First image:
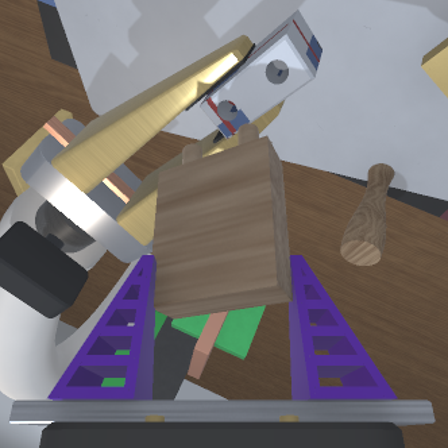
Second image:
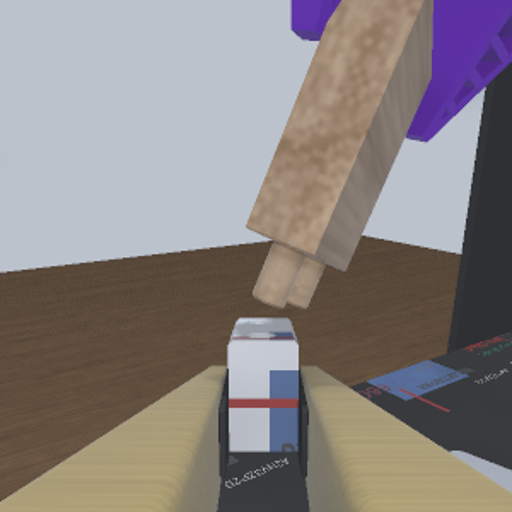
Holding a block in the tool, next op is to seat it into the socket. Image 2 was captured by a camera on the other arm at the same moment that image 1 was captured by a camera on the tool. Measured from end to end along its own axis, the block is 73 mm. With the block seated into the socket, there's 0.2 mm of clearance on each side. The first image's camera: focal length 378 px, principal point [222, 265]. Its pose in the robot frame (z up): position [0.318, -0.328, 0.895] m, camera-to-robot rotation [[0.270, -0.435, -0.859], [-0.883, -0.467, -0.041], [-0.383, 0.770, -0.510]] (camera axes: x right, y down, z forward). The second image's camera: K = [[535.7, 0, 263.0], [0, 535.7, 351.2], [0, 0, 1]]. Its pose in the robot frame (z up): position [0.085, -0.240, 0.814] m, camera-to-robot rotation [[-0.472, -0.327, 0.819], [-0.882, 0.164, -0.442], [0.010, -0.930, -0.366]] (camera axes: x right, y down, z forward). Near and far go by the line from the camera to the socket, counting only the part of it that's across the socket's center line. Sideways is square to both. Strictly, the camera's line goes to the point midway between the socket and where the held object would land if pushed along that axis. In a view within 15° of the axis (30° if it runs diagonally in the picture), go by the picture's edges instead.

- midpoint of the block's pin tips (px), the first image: [219, 140]
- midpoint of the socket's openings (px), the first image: [250, 92]
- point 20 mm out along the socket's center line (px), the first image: [238, 116]
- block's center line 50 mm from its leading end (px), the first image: [219, 245]
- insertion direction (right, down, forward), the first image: [0.27, -0.72, 0.64]
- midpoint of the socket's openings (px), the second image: [260, 328]
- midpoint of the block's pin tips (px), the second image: [281, 303]
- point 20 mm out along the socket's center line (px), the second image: [259, 261]
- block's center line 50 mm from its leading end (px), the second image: [360, 117]
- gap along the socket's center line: 9.6 mm
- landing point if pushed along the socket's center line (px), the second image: [281, 339]
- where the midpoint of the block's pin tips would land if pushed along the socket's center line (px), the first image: [225, 128]
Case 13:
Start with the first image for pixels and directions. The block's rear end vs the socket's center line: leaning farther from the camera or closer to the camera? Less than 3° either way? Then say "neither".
farther
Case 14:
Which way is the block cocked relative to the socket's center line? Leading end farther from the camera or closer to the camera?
closer
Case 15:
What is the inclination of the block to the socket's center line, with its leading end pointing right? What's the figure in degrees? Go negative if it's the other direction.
-21
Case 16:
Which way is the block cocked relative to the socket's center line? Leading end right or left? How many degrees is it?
left, 21°
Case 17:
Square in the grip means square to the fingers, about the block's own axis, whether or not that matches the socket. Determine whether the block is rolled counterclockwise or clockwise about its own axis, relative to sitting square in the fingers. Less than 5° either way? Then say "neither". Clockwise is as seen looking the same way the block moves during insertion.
counterclockwise
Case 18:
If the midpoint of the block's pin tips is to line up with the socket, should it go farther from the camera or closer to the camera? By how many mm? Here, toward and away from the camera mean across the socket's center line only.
closer, 19.8 mm
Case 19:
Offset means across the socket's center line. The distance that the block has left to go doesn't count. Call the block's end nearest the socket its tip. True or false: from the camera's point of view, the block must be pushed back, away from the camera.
False
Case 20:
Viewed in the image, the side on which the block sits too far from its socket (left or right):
Left
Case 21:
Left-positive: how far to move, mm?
-2.2 mm
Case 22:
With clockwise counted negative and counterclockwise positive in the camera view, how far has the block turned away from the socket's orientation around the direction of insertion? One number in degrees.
-18°
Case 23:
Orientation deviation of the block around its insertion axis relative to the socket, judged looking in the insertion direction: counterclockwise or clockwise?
clockwise
